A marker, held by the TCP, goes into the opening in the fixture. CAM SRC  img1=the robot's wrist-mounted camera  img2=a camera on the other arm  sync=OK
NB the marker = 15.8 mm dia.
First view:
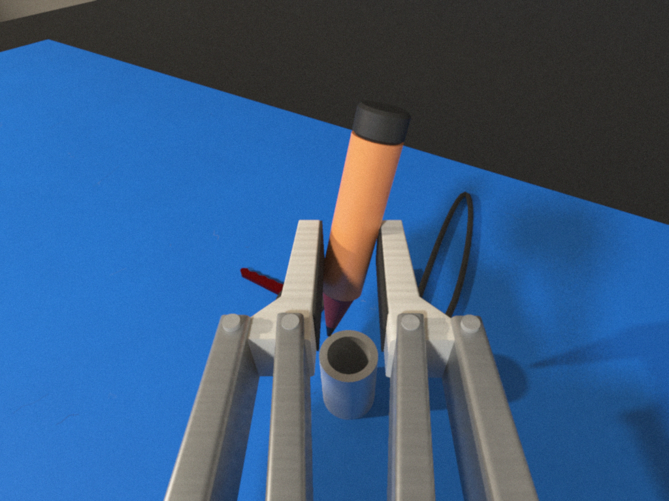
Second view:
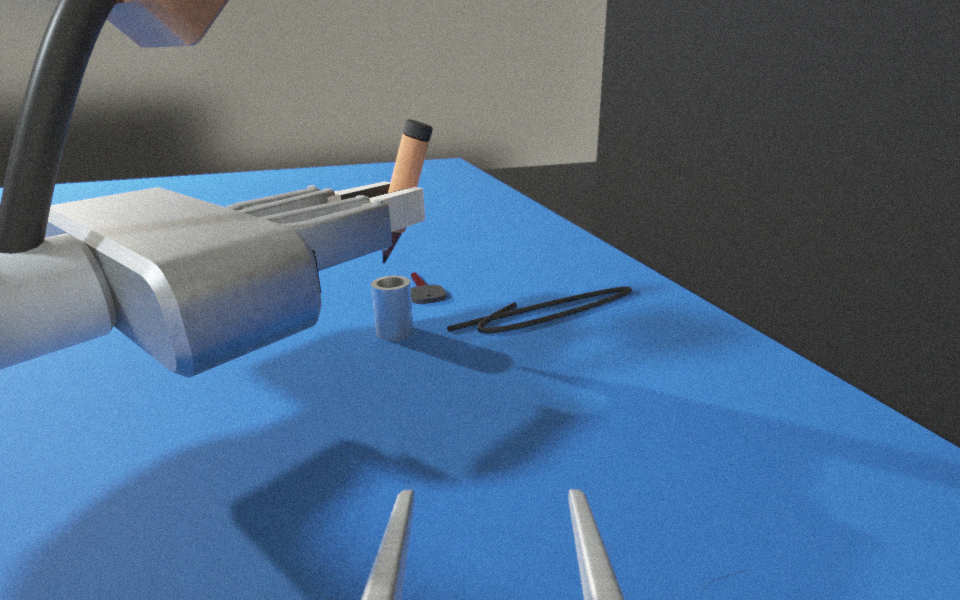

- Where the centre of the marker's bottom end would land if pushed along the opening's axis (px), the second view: (385, 278)

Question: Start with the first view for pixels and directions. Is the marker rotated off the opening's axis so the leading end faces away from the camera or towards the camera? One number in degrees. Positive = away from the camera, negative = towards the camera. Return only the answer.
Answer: -14

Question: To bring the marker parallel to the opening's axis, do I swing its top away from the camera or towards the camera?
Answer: Towards
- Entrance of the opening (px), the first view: (348, 354)
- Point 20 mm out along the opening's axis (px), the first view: (348, 326)
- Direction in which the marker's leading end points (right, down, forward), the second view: [-0.30, 0.89, 0.34]

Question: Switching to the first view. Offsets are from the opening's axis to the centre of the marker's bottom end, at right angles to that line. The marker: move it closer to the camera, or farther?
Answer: Closer

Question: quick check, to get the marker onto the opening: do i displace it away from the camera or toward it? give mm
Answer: toward the camera, 3 mm
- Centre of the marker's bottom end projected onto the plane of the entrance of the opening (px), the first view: (329, 349)
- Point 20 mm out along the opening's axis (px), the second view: (387, 252)
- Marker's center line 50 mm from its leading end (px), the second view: (403, 186)
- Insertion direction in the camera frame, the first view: [0.02, 0.72, 0.70]
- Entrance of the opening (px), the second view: (390, 282)
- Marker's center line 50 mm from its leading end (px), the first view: (356, 223)

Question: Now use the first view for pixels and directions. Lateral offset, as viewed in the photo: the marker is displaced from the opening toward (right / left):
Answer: Left

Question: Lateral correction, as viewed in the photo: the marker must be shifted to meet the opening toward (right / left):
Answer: Right

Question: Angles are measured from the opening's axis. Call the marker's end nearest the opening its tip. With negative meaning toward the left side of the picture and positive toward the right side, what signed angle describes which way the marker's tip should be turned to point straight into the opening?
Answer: +13°

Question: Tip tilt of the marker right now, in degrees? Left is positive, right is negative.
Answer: +13°
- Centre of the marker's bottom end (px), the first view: (328, 335)
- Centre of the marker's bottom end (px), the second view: (383, 262)

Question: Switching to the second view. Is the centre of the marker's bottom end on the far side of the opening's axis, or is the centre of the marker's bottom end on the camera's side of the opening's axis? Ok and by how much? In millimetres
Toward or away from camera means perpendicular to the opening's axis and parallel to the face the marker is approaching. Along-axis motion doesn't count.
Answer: Far side, 7 mm

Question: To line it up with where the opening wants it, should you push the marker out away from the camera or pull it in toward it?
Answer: Pull in
